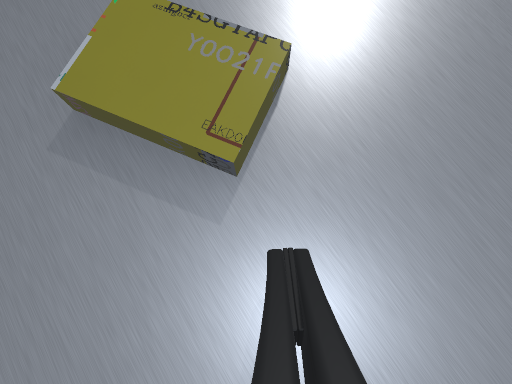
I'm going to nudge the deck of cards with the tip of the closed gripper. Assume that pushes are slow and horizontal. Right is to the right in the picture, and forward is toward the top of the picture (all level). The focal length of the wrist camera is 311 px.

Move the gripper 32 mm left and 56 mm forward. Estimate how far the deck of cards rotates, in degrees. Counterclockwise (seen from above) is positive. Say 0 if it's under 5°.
0

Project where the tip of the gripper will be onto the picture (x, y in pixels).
(206, 119)
